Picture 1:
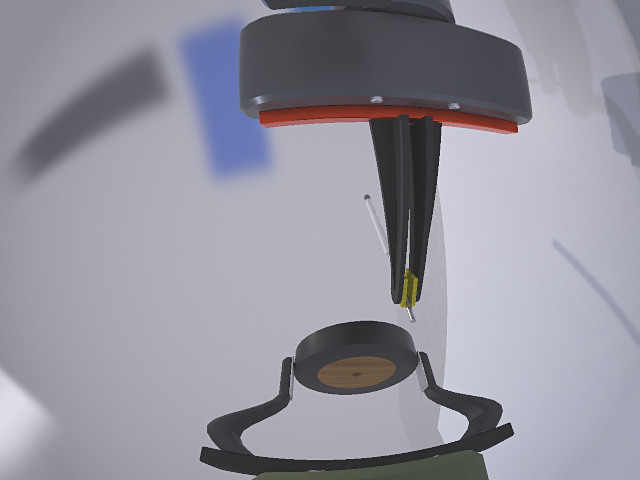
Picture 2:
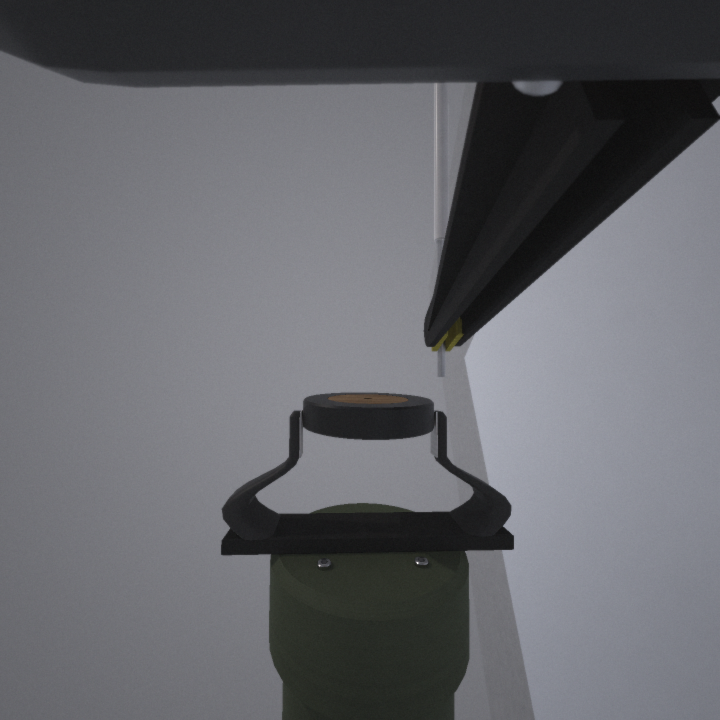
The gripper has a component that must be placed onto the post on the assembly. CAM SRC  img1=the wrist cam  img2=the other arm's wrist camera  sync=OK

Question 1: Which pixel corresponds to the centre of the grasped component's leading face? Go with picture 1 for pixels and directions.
(354, 353)
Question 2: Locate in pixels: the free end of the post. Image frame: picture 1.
(413, 321)
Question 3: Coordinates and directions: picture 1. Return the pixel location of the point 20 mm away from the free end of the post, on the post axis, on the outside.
(424, 356)
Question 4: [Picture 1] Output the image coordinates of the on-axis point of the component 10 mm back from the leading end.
(356, 373)
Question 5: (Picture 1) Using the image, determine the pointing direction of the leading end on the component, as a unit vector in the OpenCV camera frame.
[0.00, -0.57, 0.82]
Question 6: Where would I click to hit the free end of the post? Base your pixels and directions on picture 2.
(441, 376)
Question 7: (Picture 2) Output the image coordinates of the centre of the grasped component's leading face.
(367, 398)
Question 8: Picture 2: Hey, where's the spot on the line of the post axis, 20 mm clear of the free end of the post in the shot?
(441, 427)
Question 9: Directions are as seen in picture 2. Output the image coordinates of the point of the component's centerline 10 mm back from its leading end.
(367, 421)
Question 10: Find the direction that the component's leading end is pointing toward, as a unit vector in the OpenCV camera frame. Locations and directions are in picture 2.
[0.01, -1.00, -0.01]
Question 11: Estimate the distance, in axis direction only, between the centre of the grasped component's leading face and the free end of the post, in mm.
9.4 mm
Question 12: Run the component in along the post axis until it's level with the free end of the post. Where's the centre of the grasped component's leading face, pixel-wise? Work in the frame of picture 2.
(367, 376)
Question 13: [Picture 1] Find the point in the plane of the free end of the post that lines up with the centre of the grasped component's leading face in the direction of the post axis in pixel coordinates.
(353, 337)
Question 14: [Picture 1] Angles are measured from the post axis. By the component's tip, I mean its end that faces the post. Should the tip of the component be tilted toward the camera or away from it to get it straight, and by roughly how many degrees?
Away from the camera, 2°
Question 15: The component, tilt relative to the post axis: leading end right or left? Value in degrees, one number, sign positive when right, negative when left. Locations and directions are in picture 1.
1
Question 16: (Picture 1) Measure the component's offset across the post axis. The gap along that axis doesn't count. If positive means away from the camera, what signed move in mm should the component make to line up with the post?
-1.7 mm
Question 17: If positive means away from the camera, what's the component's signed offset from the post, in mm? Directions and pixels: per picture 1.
+1.7 mm
